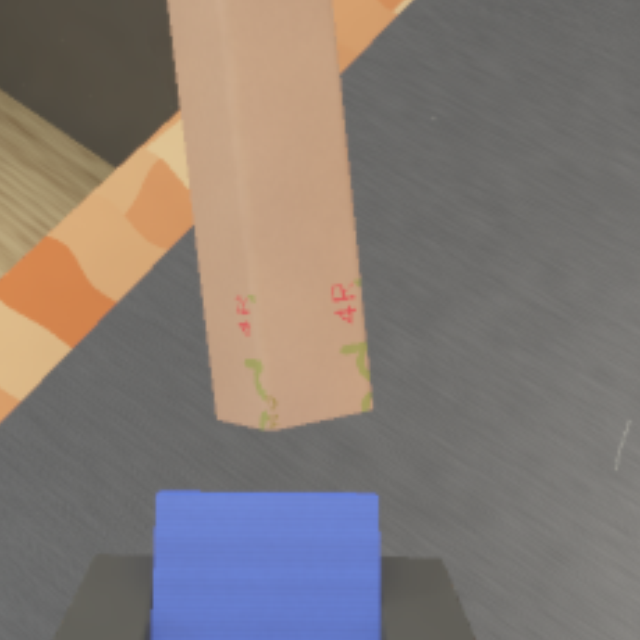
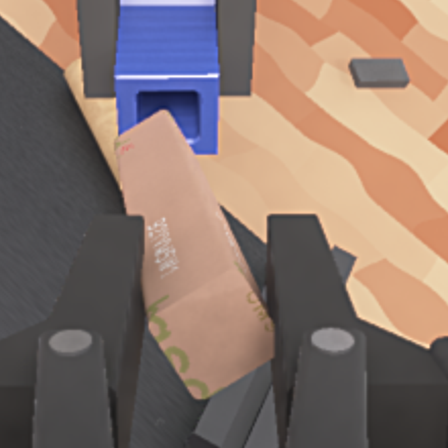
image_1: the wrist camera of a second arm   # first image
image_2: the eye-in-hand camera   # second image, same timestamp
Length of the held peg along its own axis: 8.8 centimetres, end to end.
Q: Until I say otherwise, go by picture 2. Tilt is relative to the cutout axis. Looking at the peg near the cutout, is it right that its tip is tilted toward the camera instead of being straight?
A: No
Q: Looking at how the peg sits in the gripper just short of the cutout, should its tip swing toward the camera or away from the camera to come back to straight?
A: Its tip should swing 25° toward the camera.
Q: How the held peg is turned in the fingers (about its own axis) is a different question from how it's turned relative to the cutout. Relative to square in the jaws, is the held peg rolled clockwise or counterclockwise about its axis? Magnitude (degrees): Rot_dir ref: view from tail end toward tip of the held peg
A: Counterclockwise, 30 degrees
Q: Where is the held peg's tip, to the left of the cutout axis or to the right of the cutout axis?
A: Left
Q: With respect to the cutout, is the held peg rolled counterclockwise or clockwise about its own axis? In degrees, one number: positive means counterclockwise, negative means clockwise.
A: 28
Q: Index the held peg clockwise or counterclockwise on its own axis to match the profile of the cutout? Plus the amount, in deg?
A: Clockwise, 28 degrees
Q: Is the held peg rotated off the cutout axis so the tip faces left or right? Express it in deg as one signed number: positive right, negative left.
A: -6
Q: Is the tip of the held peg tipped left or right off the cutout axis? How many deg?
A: Left, 6 degrees
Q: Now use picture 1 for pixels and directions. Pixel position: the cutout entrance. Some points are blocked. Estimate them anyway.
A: (268,512)
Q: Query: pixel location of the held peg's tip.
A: (293,413)
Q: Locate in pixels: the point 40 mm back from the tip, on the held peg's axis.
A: (253,45)
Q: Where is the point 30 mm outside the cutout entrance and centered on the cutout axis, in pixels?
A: (271,254)
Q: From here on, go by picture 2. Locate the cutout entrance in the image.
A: (167,117)
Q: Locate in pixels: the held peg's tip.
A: (154,150)
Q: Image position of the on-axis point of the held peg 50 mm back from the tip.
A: (182,231)
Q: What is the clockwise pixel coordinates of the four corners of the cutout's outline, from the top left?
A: (135,92), (199,92), (199,141), (137,142)
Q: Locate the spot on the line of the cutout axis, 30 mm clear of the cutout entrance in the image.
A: (166,211)
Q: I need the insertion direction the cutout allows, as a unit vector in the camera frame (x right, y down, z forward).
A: [-0.04, -0.58, 0.82]
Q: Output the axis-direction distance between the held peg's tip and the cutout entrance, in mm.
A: 11.1 mm
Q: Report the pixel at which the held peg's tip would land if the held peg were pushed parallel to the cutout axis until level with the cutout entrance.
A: (155,117)
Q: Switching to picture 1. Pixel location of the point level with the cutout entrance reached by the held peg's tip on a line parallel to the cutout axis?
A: (293,512)
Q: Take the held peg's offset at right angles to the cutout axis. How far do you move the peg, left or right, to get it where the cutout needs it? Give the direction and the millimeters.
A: 2.7 mm left
